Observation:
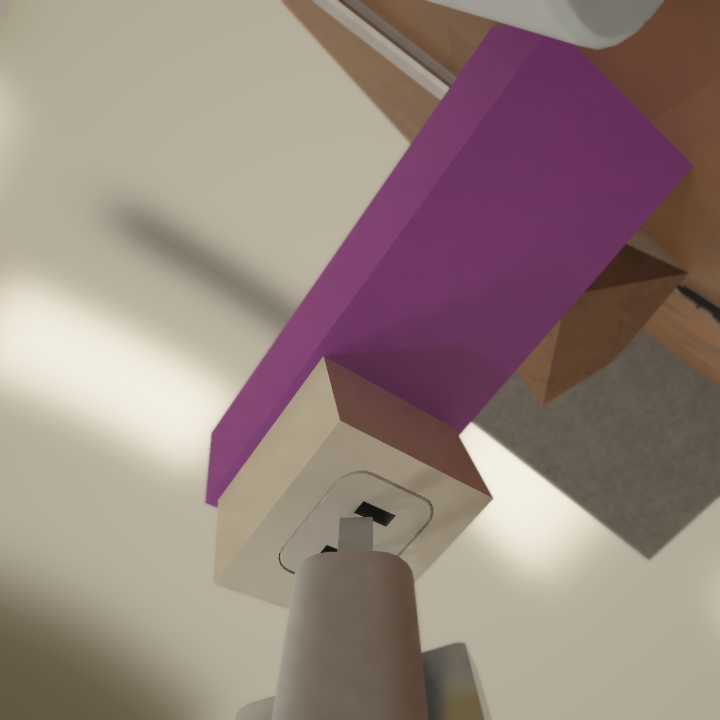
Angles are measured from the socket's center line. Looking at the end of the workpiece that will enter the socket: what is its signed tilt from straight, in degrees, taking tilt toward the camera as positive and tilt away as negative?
-8°

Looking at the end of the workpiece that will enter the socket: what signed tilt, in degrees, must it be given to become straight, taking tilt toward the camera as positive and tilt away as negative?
8°

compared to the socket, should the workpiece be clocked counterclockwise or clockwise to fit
clockwise

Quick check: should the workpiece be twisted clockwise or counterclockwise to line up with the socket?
clockwise

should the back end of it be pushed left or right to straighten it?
right

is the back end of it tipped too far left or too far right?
left

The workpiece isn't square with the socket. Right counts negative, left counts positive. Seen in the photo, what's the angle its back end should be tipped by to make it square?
-9°
